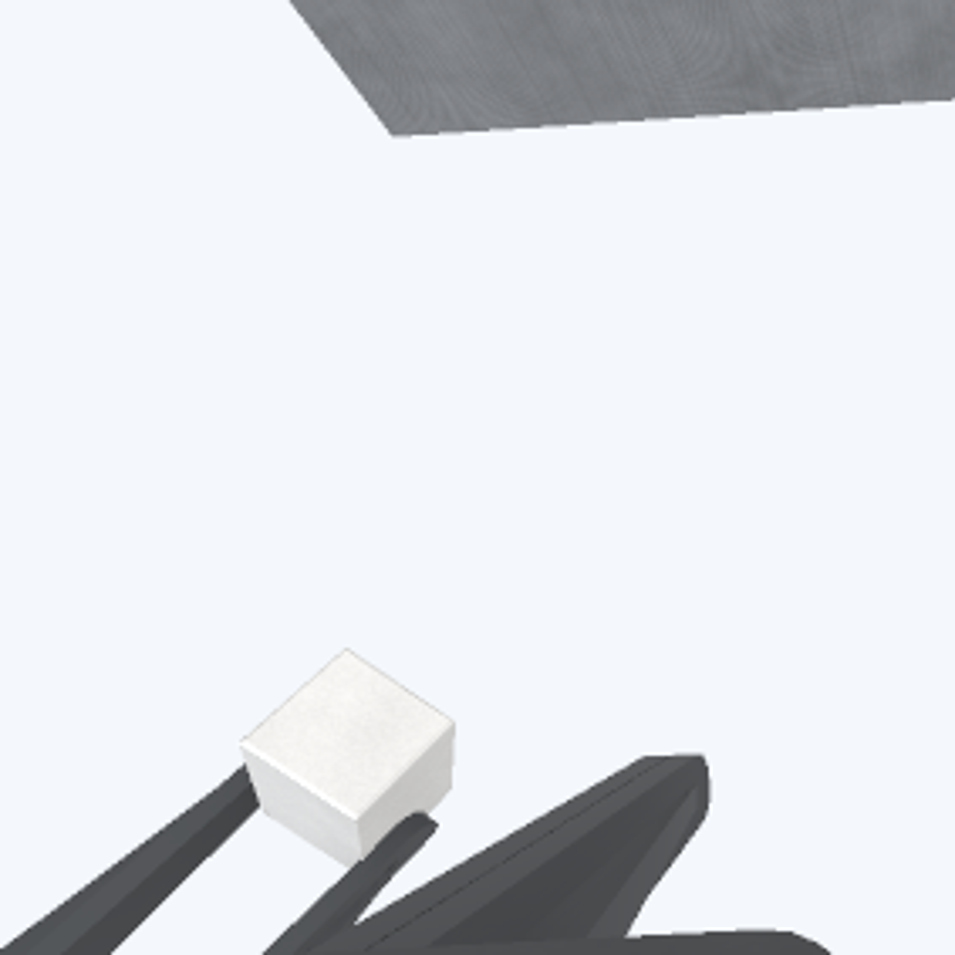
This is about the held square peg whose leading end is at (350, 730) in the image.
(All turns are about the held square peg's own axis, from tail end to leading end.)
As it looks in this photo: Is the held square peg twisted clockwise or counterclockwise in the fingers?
counterclockwise
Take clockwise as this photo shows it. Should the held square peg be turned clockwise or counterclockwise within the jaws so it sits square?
clockwise
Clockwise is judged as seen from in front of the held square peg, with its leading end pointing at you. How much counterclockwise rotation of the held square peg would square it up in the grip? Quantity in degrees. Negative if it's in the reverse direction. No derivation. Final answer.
-8
